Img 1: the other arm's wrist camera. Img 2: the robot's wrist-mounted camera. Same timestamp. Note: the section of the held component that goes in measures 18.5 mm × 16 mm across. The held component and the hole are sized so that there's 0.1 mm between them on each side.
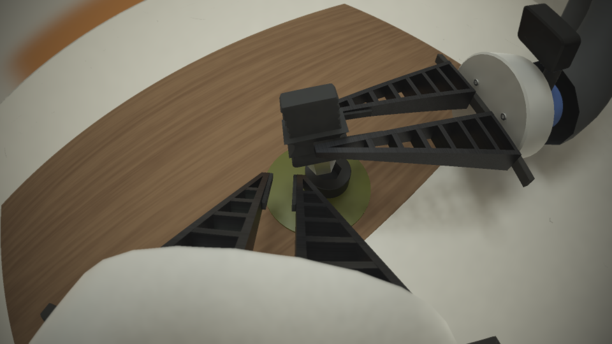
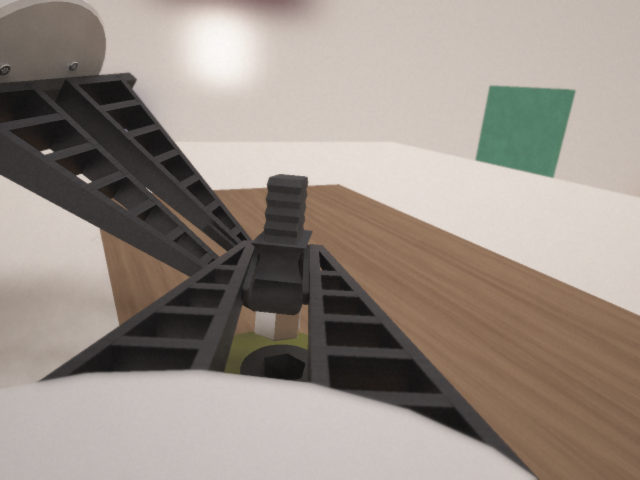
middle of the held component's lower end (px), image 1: [321, 164]
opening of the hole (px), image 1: [328, 169]
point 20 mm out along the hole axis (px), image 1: [329, 151]
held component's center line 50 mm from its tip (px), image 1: [310, 108]
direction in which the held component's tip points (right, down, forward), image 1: [0.16, 0.53, 0.83]
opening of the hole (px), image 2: [282, 367]
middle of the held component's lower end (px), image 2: [277, 331]
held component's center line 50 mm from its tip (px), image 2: [287, 201]
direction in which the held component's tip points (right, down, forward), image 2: [-0.09, 0.98, 0.20]
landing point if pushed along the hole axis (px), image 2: [276, 358]
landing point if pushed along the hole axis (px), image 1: [321, 174]

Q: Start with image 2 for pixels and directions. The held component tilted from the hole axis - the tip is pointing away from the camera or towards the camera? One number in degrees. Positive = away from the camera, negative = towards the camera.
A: -8.1

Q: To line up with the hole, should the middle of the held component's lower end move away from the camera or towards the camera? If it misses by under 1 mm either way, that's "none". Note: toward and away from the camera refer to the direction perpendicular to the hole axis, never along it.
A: towards

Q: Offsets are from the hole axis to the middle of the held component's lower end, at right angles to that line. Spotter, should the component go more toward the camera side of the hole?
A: Yes

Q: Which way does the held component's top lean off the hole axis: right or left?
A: right
